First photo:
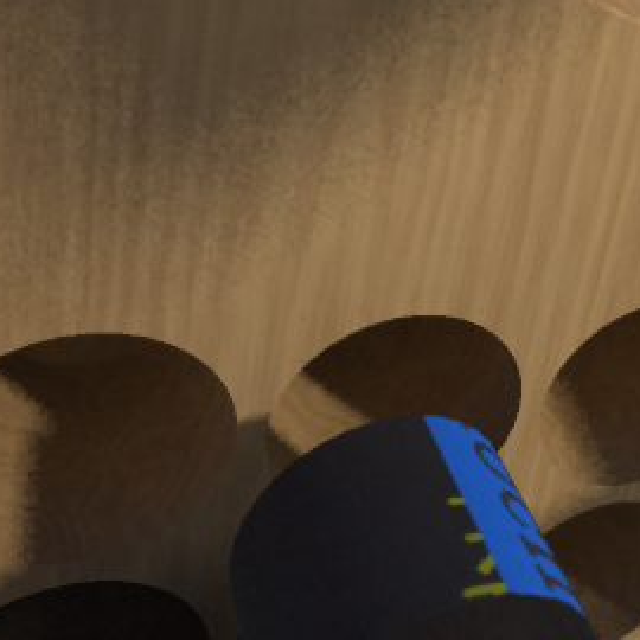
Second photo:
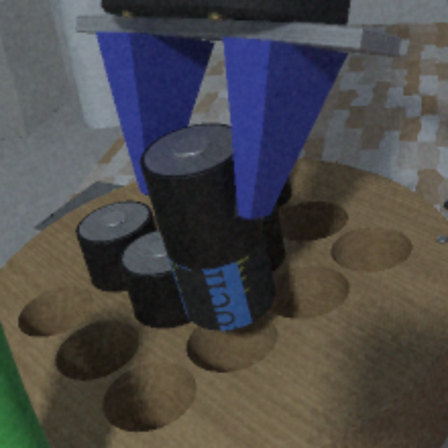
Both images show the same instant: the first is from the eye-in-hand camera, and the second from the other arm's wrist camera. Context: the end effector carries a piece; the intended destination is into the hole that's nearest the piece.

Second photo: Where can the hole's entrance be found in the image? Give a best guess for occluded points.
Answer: (231, 340)
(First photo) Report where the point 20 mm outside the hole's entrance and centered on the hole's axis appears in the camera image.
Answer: (438, 540)
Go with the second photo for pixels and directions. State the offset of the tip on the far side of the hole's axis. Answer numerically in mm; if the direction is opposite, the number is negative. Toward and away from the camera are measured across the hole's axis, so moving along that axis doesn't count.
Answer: 5.9
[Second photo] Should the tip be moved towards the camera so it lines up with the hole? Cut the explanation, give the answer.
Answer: Yes
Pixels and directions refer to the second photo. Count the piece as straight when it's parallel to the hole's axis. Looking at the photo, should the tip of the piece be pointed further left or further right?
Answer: It should be pointed further left.
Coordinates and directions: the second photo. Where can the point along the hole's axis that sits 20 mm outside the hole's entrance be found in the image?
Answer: (221, 295)
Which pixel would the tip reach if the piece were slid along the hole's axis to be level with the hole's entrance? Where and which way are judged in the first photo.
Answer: (353, 447)
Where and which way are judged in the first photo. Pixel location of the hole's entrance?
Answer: (399, 421)
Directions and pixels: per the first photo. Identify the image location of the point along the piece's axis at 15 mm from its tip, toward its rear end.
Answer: (413, 631)
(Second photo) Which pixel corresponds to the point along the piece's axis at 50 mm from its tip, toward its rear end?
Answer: (199, 178)
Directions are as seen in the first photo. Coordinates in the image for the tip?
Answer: (374, 529)
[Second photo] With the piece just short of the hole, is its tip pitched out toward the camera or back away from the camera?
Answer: Back away from the camera
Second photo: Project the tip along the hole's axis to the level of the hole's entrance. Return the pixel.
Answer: (237, 328)
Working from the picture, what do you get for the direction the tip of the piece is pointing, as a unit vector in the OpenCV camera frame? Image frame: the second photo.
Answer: [0.06, 0.74, 0.67]
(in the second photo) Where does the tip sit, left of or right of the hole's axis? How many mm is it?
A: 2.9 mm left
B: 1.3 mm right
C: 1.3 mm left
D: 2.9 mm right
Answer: D
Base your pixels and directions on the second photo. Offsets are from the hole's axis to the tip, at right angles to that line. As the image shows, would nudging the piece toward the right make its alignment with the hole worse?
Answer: Yes
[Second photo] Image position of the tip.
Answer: (230, 298)
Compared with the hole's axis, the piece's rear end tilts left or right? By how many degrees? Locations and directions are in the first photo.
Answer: Right, 4 degrees
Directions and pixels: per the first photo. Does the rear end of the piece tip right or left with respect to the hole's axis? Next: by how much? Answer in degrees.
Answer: Right, 4 degrees
